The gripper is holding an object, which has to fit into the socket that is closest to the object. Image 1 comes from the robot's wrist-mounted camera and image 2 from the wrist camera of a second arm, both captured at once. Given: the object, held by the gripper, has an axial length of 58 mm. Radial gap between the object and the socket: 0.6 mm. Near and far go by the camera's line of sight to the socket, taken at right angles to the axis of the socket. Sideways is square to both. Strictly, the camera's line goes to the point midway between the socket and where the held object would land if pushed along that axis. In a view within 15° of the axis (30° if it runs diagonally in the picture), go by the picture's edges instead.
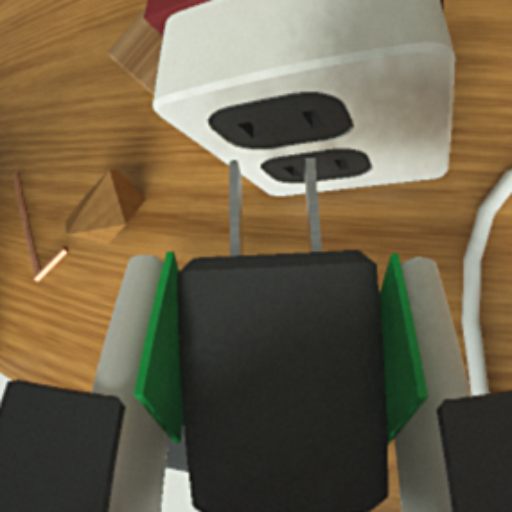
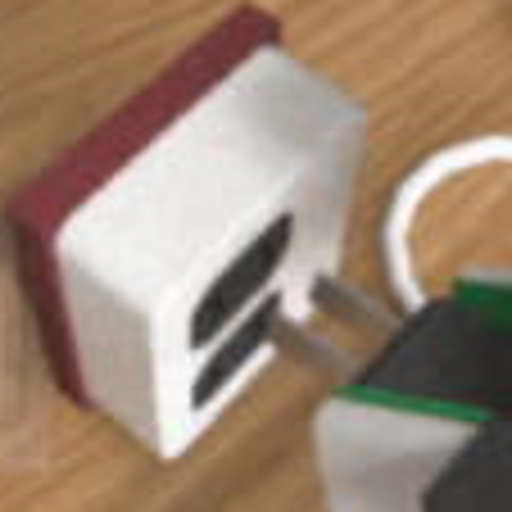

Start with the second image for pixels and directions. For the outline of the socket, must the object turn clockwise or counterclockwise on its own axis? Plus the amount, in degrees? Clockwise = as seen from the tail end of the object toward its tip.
counterclockwise, 19.9°
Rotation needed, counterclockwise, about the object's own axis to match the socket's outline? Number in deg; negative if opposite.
19.9
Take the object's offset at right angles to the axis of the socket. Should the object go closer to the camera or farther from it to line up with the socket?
Farther
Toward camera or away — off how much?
4.4 mm toward the camera.
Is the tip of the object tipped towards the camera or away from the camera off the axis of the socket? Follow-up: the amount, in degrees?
towards, 0.8°
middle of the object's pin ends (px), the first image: (272, 164)
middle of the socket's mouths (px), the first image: (281, 125)
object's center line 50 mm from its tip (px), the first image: (287, 462)
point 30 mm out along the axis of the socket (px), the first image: (284, 284)
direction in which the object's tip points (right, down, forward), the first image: [-0.06, -0.97, 0.25]
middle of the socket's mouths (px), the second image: (241, 282)
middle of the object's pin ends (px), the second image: (291, 303)
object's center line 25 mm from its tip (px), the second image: (426, 393)
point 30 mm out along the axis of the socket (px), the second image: (392, 391)
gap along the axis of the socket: 9.8 mm
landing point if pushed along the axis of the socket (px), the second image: (242, 267)
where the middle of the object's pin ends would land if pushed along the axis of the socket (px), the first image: (272, 114)
